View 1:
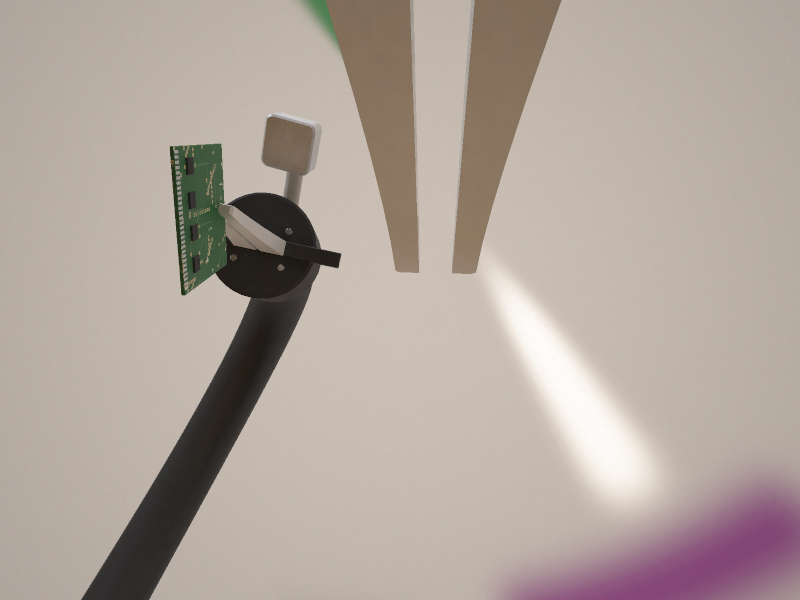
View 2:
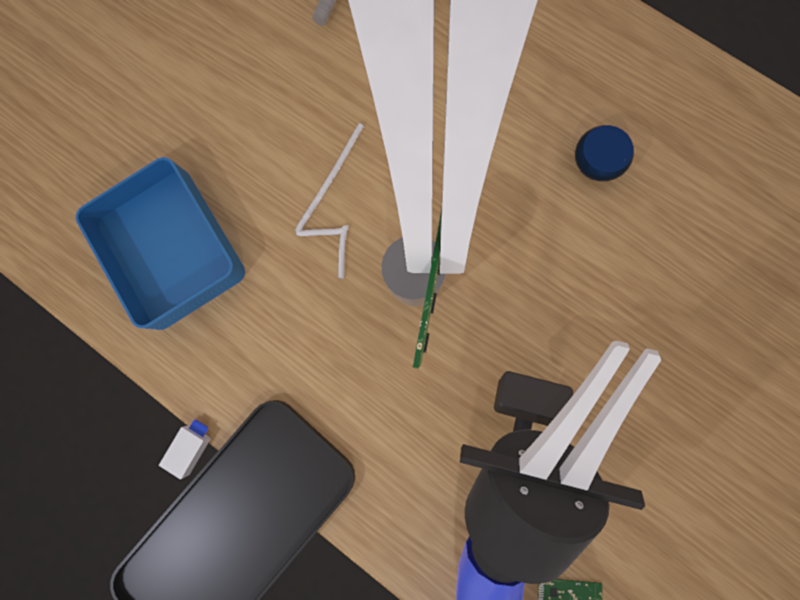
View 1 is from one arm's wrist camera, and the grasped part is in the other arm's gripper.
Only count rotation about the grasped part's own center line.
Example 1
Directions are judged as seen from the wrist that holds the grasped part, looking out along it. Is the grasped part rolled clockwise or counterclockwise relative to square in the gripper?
clockwise

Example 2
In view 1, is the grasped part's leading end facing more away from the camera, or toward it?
toward
